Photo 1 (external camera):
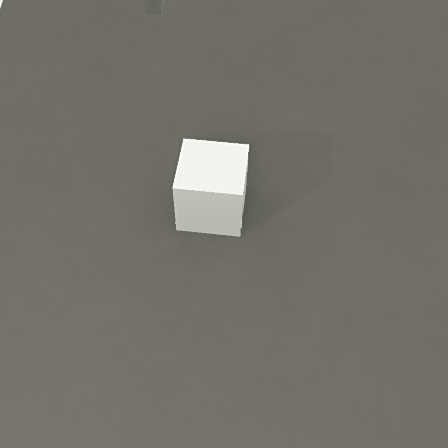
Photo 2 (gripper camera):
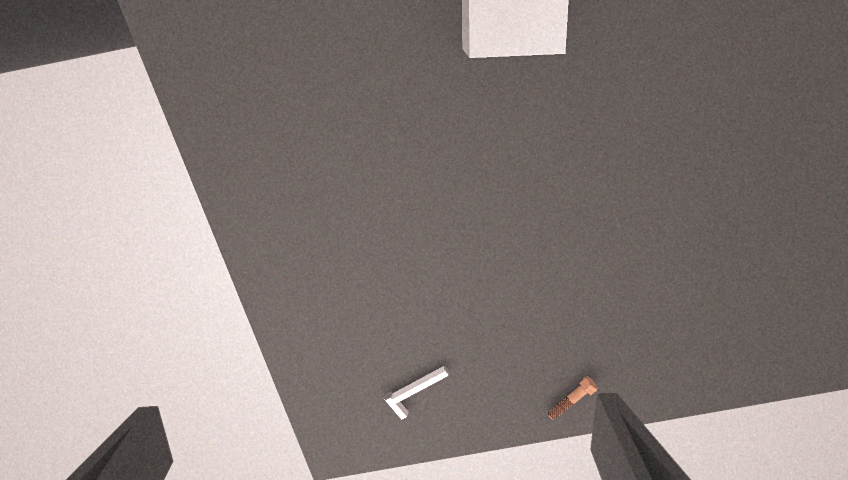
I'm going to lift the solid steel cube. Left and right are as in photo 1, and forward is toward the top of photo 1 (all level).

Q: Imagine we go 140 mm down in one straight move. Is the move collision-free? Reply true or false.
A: true
